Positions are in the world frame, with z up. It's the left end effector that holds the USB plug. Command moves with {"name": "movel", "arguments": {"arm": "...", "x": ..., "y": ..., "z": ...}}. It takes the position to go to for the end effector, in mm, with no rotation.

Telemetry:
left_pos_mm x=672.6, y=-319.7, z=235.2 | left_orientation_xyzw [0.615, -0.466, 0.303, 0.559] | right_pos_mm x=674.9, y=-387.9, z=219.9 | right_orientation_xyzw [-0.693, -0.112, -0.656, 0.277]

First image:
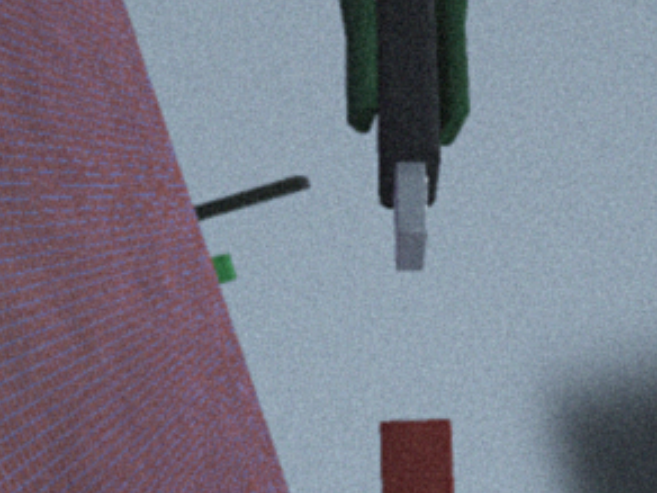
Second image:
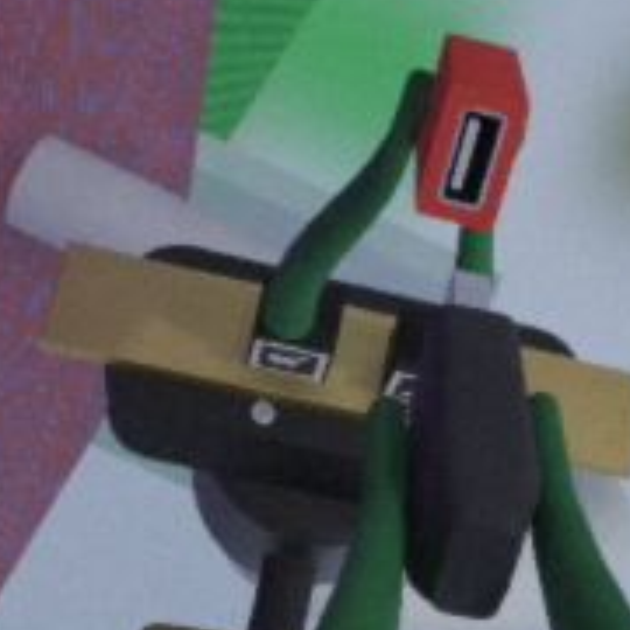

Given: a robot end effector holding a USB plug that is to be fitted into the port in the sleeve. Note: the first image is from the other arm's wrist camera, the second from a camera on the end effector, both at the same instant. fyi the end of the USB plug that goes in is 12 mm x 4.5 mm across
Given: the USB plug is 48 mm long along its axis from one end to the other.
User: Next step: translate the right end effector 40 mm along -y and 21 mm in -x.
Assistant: {"name": "movel", "arguments": {"arm": "right", "x": 653.9, "y": -427.9, "z": 219.9}}
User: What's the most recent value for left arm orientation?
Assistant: [0.615, -0.466, 0.303, 0.559]
